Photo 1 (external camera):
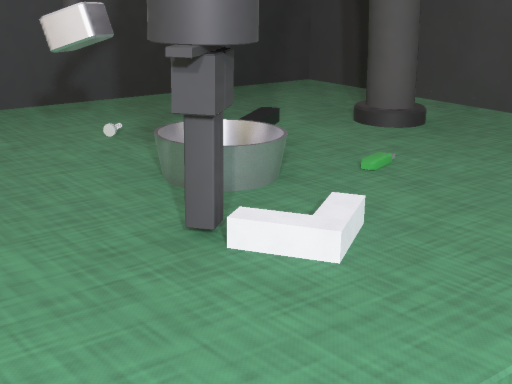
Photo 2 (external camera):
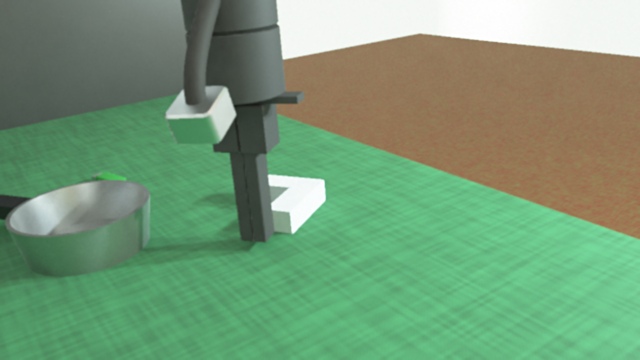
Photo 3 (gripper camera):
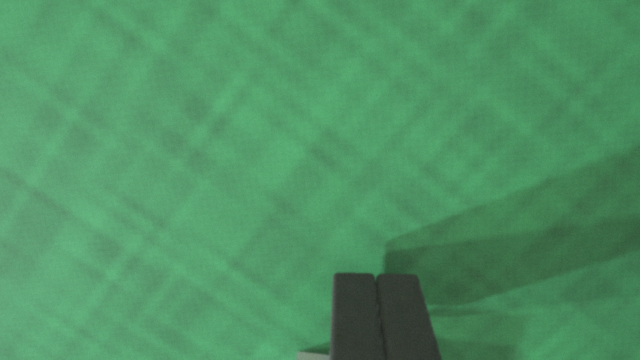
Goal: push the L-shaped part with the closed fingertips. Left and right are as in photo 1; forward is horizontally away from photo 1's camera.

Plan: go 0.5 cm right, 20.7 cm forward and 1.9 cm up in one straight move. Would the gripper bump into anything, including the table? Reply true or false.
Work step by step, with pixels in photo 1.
Path of the gripper's tip: (204, 223) to (224, 133)
Height above the table: 0.7 cm to 2.6 cm
After 8.4 cm, a finger hits the pan at (207, 145).
Answer: true
